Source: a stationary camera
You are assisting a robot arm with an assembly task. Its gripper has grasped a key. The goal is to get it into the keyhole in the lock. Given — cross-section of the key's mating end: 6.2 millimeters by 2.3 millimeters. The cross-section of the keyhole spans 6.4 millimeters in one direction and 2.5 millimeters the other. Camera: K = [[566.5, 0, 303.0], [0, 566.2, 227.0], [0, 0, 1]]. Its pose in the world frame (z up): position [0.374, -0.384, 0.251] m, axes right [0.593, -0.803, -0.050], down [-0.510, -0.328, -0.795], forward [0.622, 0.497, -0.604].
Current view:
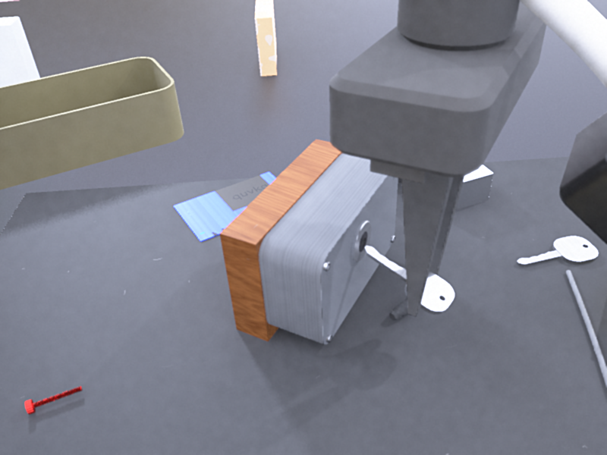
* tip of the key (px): (365, 247)
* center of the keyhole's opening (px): (363, 241)
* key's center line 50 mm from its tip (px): (441, 299)
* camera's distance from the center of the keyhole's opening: 32.0 cm
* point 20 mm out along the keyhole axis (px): (396, 251)
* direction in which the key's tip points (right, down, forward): [-0.79, -0.55, 0.28]
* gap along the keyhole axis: 1.7 mm
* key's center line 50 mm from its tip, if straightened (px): (452, 273)
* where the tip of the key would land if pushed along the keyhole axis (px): (362, 247)
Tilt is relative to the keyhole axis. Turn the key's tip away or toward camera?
away
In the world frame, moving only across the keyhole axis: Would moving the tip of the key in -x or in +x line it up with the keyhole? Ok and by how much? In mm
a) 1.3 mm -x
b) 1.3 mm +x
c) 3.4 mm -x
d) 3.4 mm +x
b
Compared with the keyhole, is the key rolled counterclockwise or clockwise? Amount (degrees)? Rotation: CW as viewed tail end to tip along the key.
Can't tell exactly from this view: probably between 10° clockwise and 32° counterclockwise. I'd look again from closer, or from another side.
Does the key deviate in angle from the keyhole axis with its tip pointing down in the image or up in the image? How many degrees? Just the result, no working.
up, 18°
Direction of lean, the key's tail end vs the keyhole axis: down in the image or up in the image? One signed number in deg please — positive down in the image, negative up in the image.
+18
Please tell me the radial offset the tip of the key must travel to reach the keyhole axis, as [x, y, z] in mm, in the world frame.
[1.3, 0.2, 2.9]
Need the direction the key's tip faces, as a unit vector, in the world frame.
[-0.01, 0.95, 0.31]
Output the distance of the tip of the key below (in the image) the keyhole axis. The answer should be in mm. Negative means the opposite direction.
+3.0
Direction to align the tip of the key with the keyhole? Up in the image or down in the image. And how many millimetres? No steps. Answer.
up, 3.0 mm
